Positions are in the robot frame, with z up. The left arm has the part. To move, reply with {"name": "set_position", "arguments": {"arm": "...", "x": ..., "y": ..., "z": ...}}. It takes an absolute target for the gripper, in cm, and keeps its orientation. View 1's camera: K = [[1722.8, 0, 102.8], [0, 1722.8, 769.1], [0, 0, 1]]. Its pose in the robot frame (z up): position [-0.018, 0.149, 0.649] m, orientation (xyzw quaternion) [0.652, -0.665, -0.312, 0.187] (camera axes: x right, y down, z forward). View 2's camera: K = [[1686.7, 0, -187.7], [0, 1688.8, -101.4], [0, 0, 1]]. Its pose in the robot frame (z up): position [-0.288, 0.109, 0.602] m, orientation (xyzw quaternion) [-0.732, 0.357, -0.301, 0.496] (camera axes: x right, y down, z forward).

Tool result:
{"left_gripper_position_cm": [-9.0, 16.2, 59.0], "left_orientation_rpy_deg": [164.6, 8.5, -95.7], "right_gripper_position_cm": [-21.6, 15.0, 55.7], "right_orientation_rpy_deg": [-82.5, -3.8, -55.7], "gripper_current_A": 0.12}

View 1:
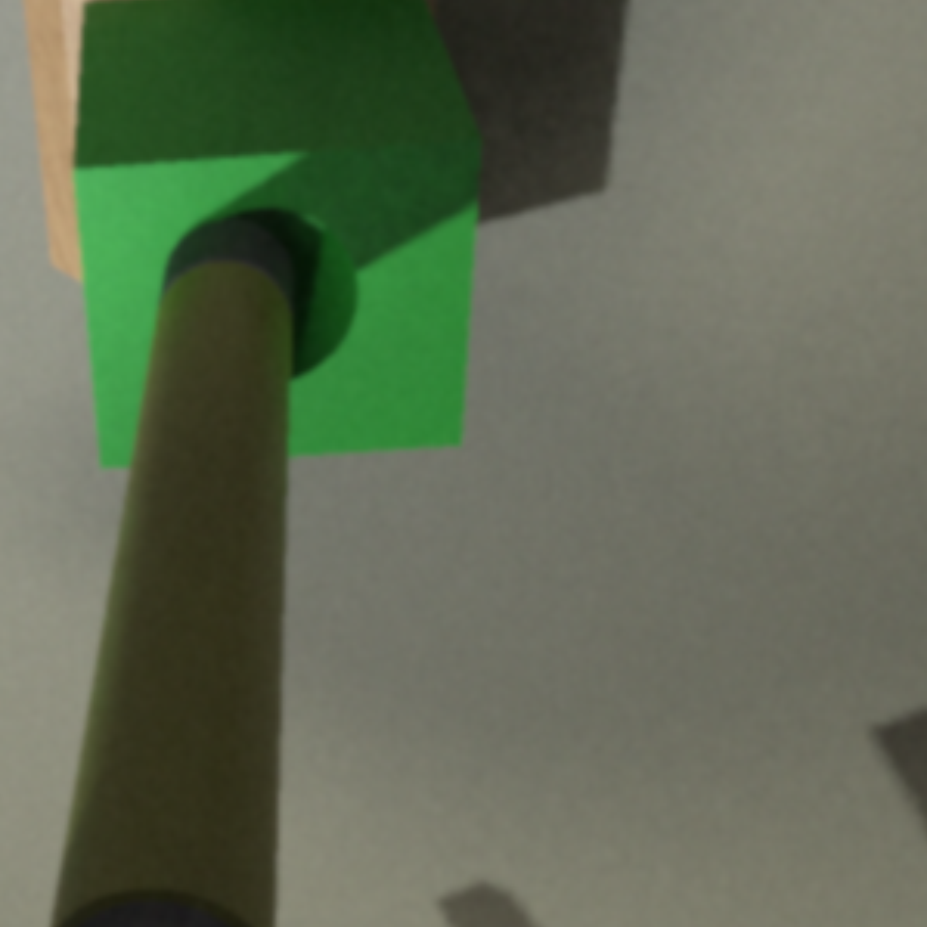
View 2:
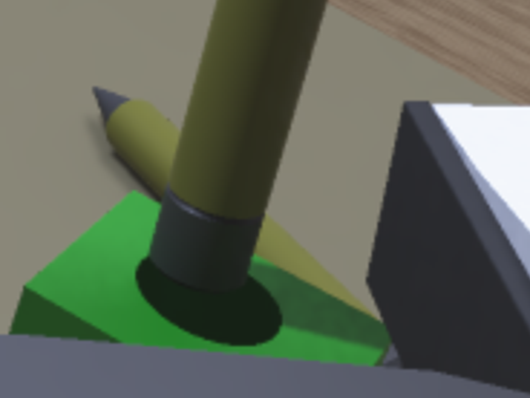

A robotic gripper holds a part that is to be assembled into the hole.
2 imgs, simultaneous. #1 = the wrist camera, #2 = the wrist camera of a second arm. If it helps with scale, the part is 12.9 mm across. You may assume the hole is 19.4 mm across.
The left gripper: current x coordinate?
-9.0
